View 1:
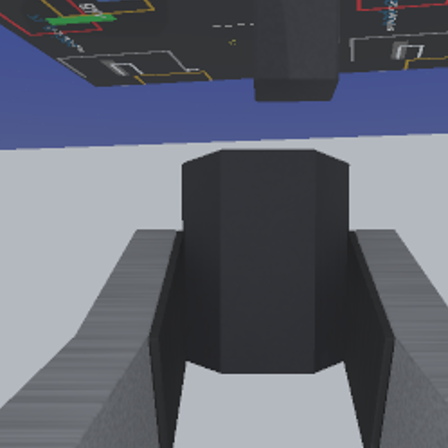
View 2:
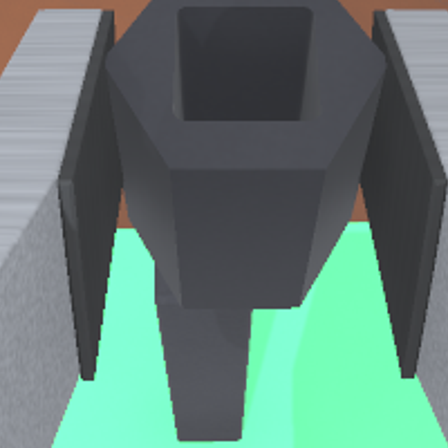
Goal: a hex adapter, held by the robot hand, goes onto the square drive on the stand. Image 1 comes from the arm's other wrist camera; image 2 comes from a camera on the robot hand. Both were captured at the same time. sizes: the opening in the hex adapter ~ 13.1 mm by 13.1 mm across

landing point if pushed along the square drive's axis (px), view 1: [265, 90]
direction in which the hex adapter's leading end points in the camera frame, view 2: [0.00, 0.56, 0.83]
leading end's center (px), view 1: [265, 162]
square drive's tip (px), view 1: [294, 90]
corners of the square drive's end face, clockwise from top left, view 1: [253, 78], [340, 78], [330, 101], [255, 101]

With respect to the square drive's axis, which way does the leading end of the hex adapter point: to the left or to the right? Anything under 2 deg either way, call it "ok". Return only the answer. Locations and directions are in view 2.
ok
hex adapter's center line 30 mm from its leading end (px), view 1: [265, 351]
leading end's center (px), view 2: [239, 220]
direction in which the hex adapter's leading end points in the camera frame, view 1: [0.00, -1.00, -0.06]
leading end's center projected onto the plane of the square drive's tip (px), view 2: [238, 260]

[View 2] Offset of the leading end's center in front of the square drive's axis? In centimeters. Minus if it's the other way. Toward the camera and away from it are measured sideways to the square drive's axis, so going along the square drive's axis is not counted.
0.03

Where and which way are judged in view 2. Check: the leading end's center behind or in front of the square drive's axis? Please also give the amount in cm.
in front, 0.03 cm
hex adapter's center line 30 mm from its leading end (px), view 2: [245, 69]
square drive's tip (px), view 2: [203, 258]
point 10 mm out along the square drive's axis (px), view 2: [201, 222]

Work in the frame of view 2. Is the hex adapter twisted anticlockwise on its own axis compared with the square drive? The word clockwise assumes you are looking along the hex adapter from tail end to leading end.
no

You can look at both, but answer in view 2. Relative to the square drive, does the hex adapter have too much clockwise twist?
Yes.

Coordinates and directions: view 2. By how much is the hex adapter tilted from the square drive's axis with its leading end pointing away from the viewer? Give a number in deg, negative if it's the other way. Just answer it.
0
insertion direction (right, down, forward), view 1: [0.00, -1.00, -0.06]

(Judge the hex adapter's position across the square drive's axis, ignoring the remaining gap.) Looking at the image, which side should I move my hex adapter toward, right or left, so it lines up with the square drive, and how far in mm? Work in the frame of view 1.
Right, 4.5 mm

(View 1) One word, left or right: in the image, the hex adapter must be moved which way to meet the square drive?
right
